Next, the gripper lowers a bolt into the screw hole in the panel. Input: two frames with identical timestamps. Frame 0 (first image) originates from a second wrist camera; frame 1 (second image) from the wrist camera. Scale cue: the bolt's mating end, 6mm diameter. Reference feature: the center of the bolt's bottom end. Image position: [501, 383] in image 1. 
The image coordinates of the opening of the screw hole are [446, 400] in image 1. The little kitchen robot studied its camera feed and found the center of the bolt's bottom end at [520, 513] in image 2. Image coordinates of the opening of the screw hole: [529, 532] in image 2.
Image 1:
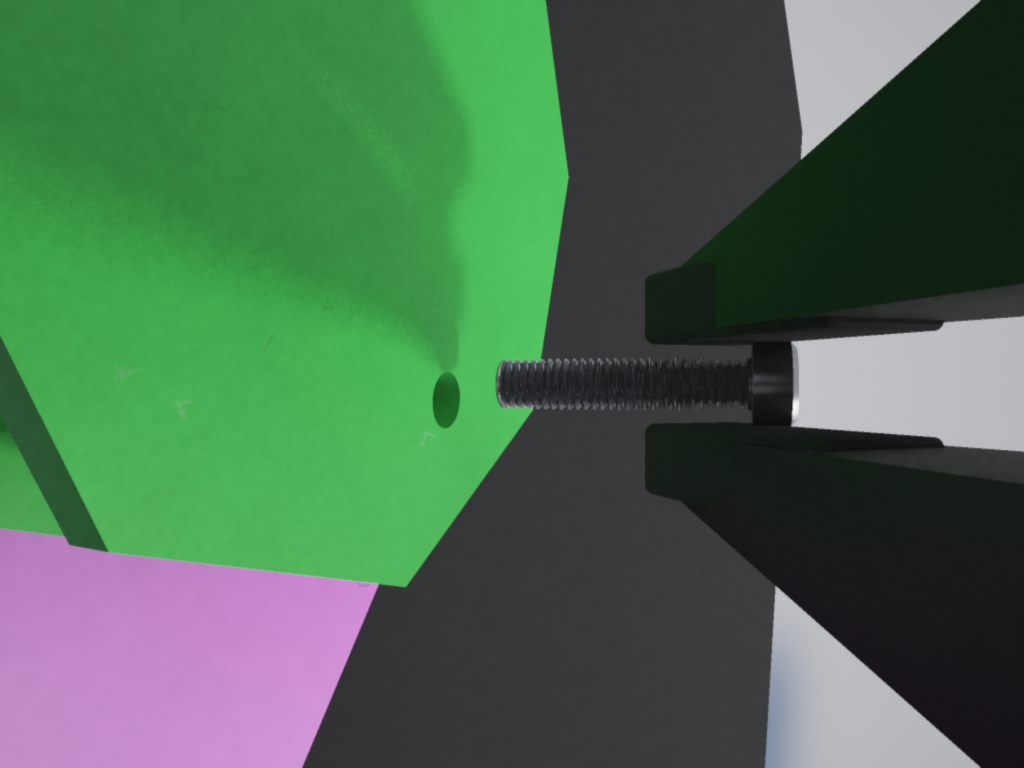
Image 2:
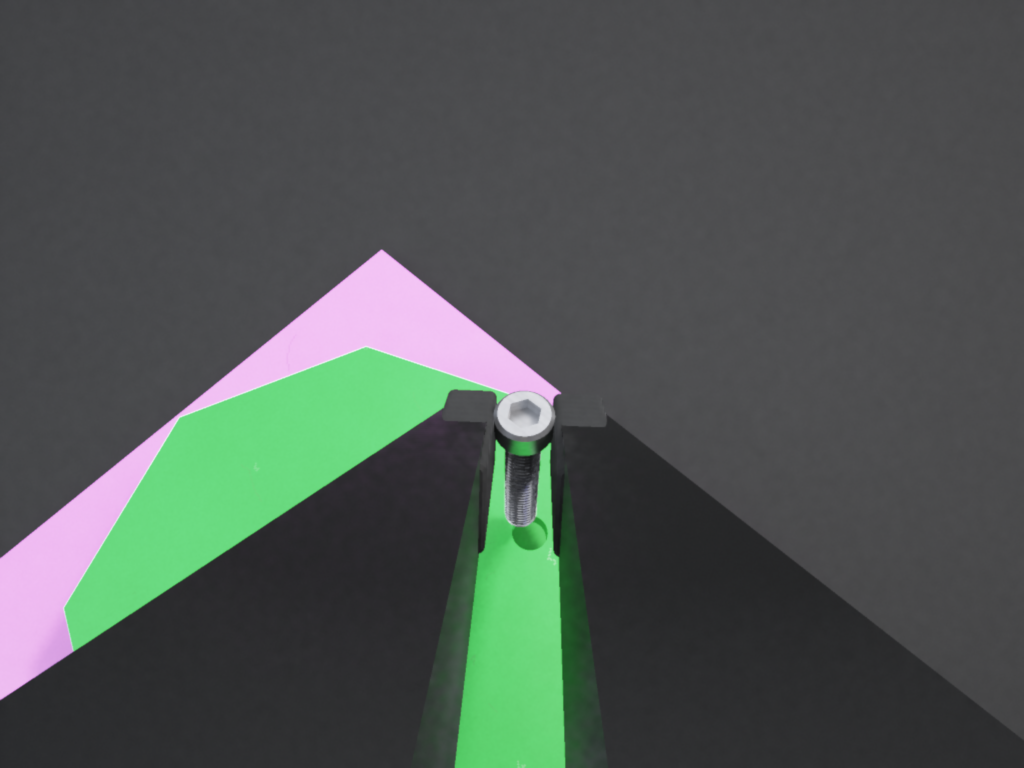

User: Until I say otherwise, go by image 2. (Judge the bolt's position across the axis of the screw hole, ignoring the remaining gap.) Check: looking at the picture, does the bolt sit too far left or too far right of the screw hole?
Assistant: Too far left
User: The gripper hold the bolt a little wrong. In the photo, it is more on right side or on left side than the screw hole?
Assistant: Left side
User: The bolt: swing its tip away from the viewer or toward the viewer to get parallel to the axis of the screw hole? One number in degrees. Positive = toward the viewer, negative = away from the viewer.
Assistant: -8
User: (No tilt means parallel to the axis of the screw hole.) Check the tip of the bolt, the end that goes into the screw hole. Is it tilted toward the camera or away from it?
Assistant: Toward the camera
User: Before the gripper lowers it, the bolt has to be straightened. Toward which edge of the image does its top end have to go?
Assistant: Right
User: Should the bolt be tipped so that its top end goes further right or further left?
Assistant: right
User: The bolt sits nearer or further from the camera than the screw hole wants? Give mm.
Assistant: Further, 1.3 mm.
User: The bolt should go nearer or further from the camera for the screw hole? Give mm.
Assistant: Nearer, 1.3 mm.
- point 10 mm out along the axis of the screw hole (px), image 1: [522, 404]
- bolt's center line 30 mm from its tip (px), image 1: [767, 383]
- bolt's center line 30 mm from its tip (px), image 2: [524, 424]
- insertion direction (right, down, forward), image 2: [-0.04, 0.46, 0.89]
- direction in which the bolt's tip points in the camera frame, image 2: [-0.01, 0.59, 0.81]
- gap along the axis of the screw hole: 6.5 mm
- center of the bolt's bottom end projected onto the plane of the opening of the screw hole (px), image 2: [518, 523]
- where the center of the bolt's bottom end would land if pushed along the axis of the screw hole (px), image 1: [453, 381]
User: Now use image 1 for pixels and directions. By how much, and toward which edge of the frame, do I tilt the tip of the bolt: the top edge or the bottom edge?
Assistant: 3° toward the top edge
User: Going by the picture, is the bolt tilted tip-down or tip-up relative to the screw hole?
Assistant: tip-down
